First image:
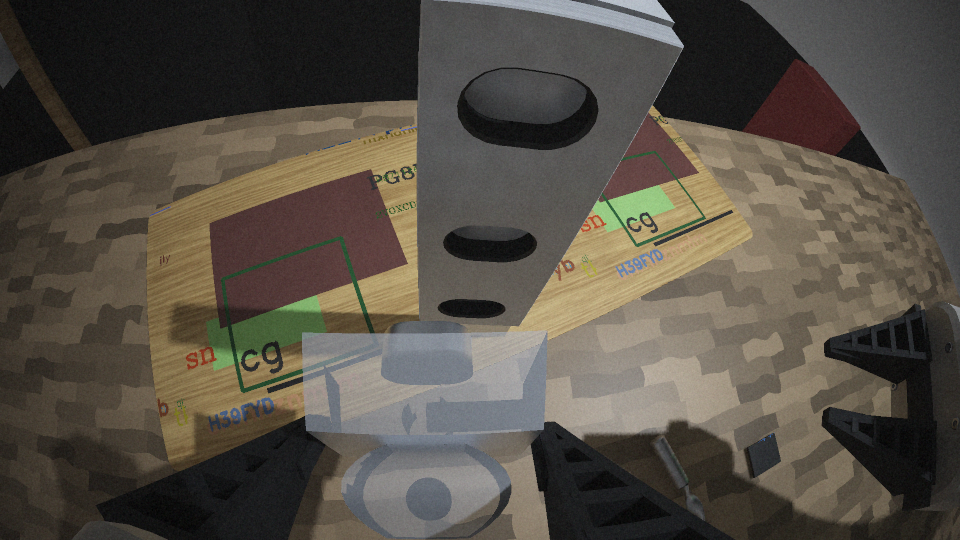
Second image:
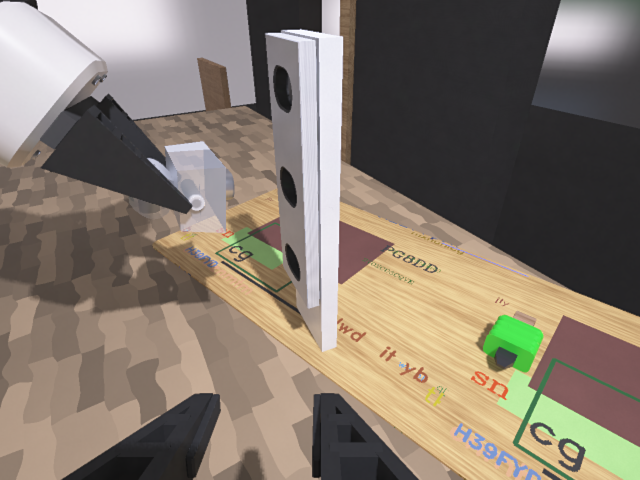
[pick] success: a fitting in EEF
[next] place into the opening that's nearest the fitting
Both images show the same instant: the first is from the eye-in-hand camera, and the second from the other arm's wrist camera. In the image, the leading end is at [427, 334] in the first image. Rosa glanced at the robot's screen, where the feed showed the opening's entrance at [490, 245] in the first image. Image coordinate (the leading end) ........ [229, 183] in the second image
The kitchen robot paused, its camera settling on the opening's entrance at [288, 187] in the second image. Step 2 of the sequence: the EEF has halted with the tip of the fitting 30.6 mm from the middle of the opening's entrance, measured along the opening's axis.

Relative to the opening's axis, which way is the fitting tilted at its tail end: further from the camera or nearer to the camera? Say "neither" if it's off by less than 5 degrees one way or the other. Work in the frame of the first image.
nearer
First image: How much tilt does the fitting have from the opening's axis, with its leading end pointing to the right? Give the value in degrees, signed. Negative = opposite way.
-3
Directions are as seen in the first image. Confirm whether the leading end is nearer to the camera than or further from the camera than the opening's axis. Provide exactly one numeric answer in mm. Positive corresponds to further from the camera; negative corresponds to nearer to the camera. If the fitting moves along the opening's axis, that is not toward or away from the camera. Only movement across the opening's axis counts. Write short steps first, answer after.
The first image: leading end at [427, 334], opening at [490, 245]
The second image: leading end at [229, 183], opening at [288, 187]
Let g be the gap along the axis, d the offset away from the first image's camera, and s the offset to the right in the first image
s ≈ -18.2 mm
In the first image it looks 24.4 mm out along the axis: 0.86 g + 0.52 d + 0.04 s = 24.4
In the second image it looks -8.4 mm across the axis (down is positive): 0.93 d + 0.37 s = -8.4
Solving: g = 30.3 mm, d = -1.8 mm
Answer: -1.8
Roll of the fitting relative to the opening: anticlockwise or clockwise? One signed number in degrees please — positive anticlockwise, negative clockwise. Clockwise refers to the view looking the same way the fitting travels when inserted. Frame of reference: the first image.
+4
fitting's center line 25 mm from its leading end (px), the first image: [427, 421]
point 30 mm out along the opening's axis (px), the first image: [491, 335]
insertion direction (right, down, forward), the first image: [0.00, -0.89, 0.46]
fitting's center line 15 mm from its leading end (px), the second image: [203, 184]
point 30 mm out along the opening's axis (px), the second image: [237, 196]
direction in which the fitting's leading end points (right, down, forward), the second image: [0.89, -0.11, 0.44]
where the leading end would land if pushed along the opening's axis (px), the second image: [278, 175]
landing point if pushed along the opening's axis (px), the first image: [432, 240]
